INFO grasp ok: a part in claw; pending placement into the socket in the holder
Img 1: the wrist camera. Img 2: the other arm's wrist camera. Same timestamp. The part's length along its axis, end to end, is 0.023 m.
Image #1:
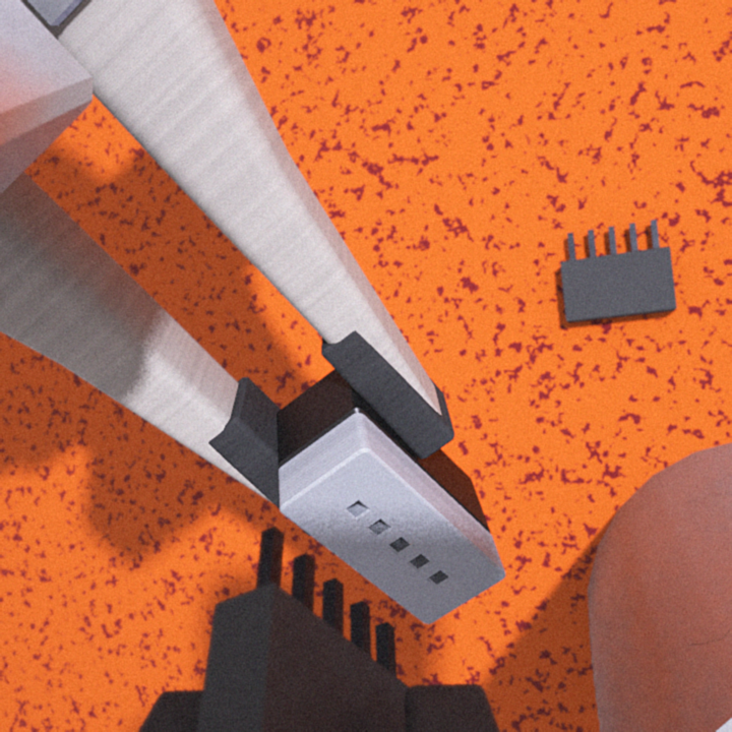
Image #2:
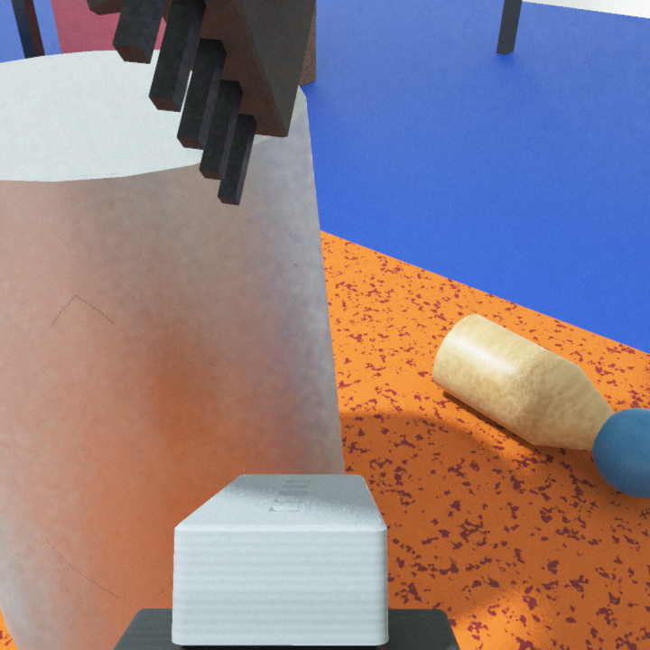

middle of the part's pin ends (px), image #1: (333, 583)
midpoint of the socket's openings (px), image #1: (400, 546)
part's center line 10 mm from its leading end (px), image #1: (331, 681)
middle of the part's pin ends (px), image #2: (190, 143)
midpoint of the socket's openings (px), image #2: (293, 493)
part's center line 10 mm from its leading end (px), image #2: (221, 14)
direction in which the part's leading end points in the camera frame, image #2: [-0.18, 0.97, -0.18]
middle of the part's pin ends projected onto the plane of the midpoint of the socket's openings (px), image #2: (180, 547)
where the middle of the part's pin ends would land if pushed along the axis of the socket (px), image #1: (315, 424)
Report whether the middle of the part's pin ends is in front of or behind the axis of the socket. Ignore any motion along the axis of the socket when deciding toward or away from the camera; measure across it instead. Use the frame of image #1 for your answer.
in front
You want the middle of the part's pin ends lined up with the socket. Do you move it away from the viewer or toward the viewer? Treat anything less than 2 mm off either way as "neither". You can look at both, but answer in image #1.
away
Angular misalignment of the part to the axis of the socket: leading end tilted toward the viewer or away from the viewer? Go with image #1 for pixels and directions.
toward
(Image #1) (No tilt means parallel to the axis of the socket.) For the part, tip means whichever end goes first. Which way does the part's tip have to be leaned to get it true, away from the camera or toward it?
Away
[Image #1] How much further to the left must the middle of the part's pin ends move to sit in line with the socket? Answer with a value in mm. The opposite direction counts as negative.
-8.6
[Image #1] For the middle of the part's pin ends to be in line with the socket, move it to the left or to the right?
right
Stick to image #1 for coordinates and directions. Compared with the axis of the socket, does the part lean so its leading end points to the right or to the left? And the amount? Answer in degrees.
7 deg right
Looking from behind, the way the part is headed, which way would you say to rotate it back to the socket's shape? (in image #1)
Counterclockwise.
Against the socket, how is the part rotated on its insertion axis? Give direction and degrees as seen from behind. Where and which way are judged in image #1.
Clockwise 6°
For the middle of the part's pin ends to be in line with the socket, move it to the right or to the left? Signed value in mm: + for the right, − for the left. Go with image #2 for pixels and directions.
8.7
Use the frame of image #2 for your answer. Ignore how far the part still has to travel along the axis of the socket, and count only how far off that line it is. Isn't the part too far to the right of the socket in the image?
No
